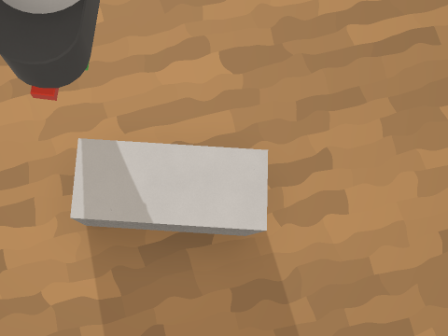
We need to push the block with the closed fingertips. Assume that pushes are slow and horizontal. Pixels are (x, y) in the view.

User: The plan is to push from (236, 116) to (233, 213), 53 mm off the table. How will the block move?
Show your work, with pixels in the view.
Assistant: In the view, it goes mostly down.
The center of mass is at (168, 191). Projected to the push's height, it's at (170, 184).
The push's line passes right of the center of mass.
Pushing down, right of the center of mass, turns it clockwise.
Answer: It slides, and turns clockwise by about 35° (seen from above).
